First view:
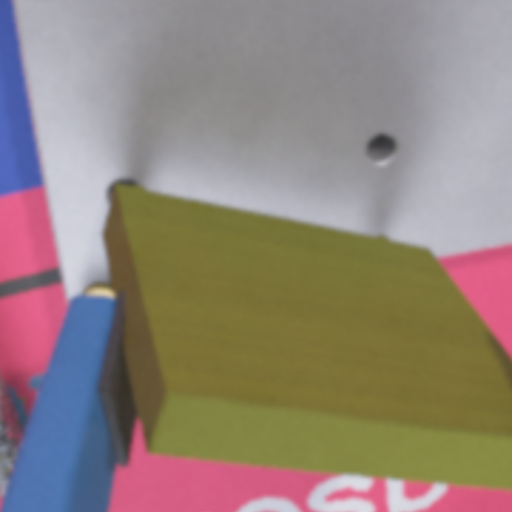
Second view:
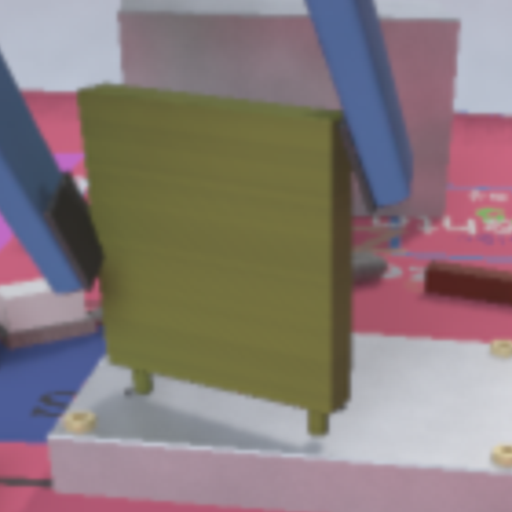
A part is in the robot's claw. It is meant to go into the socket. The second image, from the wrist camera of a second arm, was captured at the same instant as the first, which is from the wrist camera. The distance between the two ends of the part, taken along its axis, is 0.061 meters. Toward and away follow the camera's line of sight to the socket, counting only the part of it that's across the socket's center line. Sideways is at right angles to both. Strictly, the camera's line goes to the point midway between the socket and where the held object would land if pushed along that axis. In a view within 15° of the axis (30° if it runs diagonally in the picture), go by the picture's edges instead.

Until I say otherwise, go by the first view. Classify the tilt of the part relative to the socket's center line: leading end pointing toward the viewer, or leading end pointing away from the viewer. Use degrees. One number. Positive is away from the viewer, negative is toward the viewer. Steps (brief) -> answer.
If it were straight, the part would be seen about 31° from end-on
It's seen about 30° from end-on
Its back end leans 31 - 30 = 1° toward the viewer, so its leading end points away from the viewer
Answer: +1
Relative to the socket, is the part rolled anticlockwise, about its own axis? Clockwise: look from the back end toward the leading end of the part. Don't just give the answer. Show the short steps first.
Across its leading end, its midline runs from [124, 193] to [389, 246]
Matched to the socket, that would run from [120, 245] to [398, 198]
So it's rolled about 22° clockwise
Answer: no
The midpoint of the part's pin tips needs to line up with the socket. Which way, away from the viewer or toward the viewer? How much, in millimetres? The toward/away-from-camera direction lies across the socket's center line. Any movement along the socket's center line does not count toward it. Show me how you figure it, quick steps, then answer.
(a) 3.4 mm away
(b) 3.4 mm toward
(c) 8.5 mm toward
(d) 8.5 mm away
The first view: leading end at [262, 220], socket at [255, 169]
The second view: leading end at [228, 412], socket at [233, 398]
Let g be the gap along the axis, d the offset away from the first view's camera, and s the offset to the right in the first view
s ≈ -3.2 mm
In the first view it looks 7.9 mm out along the axis: 0.48 g + 0.88 d + 0.02 s = 7.9
In the second view it looks -2.9 mm out along the axis: 0.91 g - 0.41 d + 0.09 s = -2.9
Solving: g = 1.0 mm, d = 8.5 mm
Answer: c
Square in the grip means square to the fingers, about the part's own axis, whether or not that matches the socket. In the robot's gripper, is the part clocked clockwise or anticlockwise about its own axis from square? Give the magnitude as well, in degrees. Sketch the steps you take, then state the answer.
Across its leading end, its midline runs from [124, 193] to [389, 246]
Square in the fingers, that would run from [119, 239] to [398, 204]
So it's rolled about 20° clockwise
Answer: clockwise, 20°
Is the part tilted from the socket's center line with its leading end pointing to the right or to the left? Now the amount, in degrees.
right, 1°
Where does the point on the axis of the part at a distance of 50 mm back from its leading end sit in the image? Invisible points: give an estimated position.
[351, 395]
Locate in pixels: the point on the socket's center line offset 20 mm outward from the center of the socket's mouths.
[289, 225]
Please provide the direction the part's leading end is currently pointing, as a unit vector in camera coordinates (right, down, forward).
[-0.25, -0.52, 0.82]
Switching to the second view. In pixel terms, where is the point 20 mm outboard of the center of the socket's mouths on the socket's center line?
[231, 310]
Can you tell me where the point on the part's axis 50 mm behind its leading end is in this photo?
[214, 165]
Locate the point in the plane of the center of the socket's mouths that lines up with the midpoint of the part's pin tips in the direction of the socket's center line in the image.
[228, 416]
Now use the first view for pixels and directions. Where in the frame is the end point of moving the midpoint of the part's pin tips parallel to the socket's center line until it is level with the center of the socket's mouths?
[261, 218]
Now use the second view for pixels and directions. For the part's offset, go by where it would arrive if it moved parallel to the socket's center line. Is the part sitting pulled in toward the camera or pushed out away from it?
Pulled in toward the camera, 9.0 mm.
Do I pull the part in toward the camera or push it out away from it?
Push it out away from the camera, 9.0 mm.
